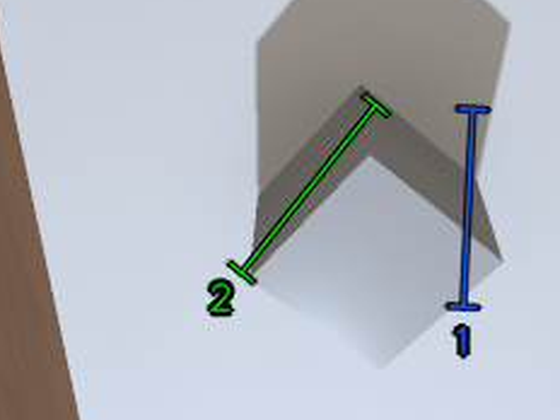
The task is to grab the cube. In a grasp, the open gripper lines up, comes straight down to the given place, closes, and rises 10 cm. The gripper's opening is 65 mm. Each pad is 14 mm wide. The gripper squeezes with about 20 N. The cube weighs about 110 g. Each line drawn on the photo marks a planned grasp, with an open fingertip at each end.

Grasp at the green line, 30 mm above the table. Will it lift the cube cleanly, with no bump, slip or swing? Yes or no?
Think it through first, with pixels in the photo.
Open fingertips: (241, 272) and (375, 105)
Way in: clear.
The fingers overlap it by 19 mm from their tips.
Width at the pads: 49 mm
Once gripped, the pads press on it head-on.
Weight: about 110 g
Center of mass: (370, 226), 23 mm horizontally from the middle of where it's gripped
The pads can hold that.
Answer: Yes
